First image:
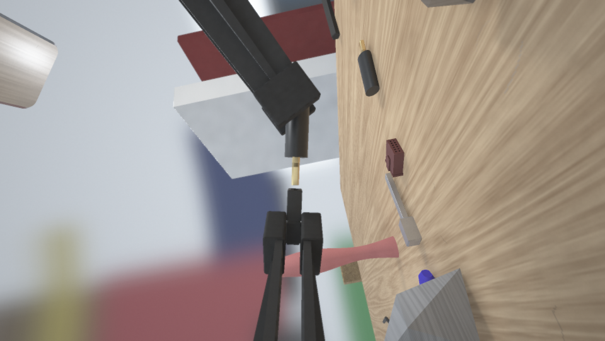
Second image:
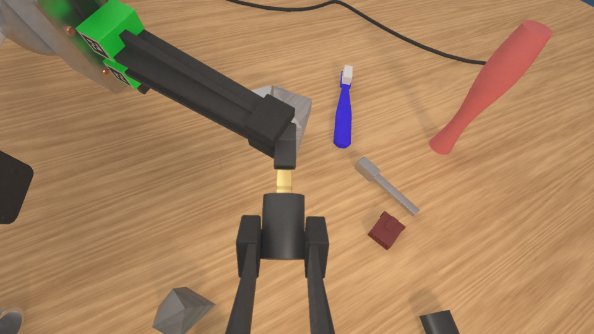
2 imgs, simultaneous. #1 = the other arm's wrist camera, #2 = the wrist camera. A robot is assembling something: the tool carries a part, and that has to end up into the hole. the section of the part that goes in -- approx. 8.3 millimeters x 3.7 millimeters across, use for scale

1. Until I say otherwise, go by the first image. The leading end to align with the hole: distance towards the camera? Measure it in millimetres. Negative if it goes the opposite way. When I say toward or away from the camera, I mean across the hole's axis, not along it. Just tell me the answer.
0.0

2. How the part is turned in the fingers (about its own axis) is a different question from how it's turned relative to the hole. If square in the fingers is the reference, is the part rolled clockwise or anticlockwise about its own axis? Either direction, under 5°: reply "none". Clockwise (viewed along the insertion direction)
none

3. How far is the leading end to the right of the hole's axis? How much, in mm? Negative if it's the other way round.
0.0
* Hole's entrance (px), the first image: (294, 189)
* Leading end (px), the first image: (295, 184)
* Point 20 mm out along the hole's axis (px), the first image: (296, 148)
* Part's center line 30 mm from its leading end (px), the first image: (297, 123)
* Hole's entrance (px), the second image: (284, 167)
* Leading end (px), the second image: (284, 171)
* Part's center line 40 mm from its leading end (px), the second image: (282, 248)
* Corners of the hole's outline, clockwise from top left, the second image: (276, 166), (292, 166), (292, 169), (276, 168)
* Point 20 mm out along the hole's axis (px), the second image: (283, 204)
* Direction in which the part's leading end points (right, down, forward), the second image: [0.01, -0.93, 0.37]
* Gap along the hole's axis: 2.2 mm
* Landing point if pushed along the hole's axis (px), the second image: (284, 167)
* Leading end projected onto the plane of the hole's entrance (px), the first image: (294, 189)
